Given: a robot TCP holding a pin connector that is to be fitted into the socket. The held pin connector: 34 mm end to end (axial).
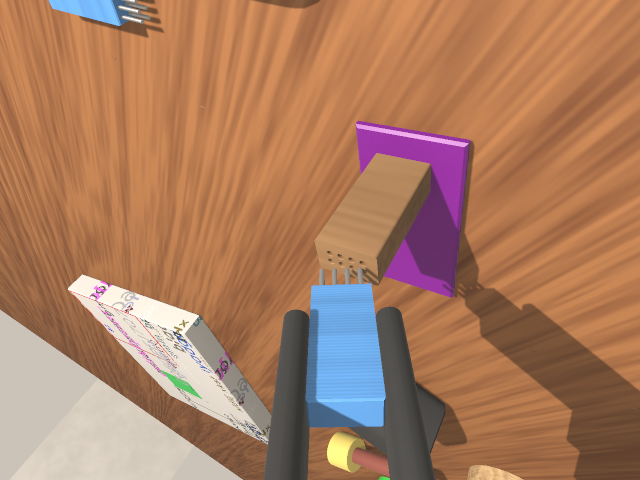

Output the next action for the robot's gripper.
Tilt the pin connector's back end 19.2 degrees left and 27.6 degrees to the far side, pivoting on its tip. Shift the pin connector 0.9 mm to the far side. Then slide it straight in.

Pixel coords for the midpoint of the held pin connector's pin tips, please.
(340, 275)

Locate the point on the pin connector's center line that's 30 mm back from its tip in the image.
(345, 394)

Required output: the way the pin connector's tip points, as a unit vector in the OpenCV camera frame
[0.02, -0.52, 0.85]

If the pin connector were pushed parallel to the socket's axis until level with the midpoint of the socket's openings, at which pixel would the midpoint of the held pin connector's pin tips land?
(349, 261)
